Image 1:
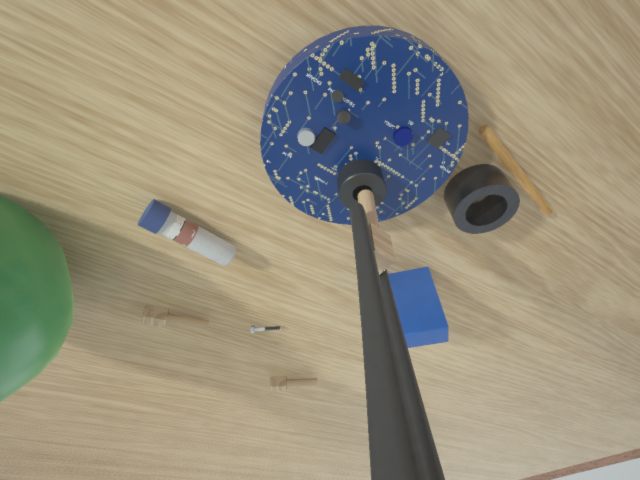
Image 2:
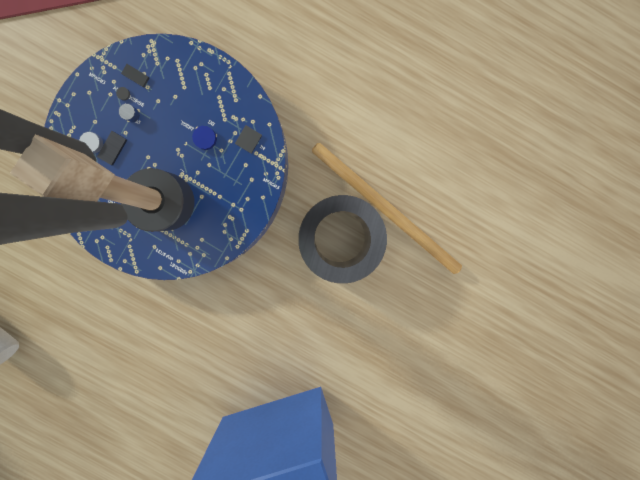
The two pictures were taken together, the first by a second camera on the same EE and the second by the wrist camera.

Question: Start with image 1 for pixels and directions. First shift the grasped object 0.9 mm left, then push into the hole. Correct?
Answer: No. Swing the grasped object's back end 7 deg to the far side, pivoting on its tip. Then make that move, and slide it straight in.
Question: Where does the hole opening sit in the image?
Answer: (362, 193)
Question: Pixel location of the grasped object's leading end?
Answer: (365, 196)
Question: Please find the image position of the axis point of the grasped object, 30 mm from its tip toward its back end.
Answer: (372, 241)
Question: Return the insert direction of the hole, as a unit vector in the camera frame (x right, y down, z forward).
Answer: [-0.04, -0.70, 0.71]
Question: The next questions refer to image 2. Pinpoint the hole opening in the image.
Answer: (151, 200)
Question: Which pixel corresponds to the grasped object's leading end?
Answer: (151, 199)
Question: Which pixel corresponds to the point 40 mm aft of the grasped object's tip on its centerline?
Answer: (44, 167)
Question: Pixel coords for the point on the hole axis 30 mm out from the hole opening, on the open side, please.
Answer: (90, 192)
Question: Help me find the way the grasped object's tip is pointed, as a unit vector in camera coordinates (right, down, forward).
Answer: [0.07, 0.05, 1.00]
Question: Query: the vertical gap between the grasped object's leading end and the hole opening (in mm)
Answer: 2.0 mm
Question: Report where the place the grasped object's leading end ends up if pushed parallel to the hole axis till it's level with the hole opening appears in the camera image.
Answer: (154, 200)
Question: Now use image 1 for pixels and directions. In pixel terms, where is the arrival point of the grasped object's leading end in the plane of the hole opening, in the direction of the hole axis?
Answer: (364, 193)
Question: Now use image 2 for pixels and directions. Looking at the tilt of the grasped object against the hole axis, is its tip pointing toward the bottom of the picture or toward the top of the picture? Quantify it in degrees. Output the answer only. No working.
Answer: down, 6 deg
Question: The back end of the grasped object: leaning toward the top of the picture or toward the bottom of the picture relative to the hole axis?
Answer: up
